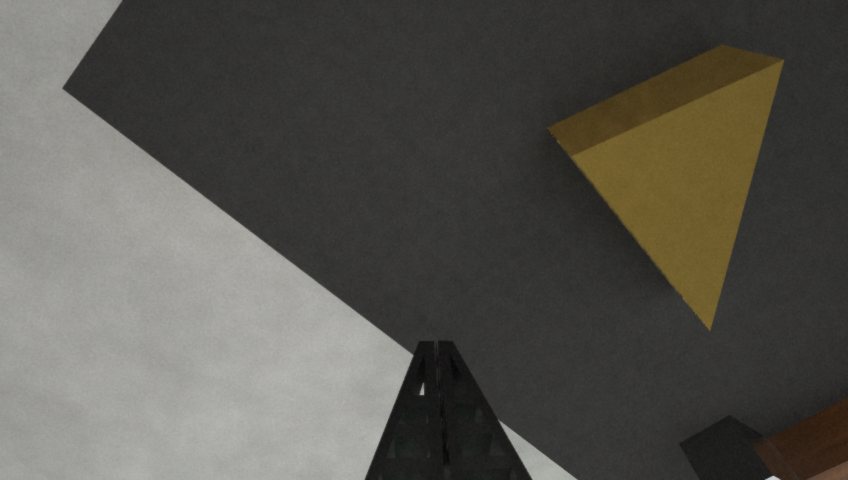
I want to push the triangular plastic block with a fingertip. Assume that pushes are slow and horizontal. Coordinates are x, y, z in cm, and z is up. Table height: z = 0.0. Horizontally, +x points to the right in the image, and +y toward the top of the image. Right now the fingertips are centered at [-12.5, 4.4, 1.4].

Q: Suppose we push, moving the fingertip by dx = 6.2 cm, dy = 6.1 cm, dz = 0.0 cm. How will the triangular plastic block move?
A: It slides along with almost no turn.
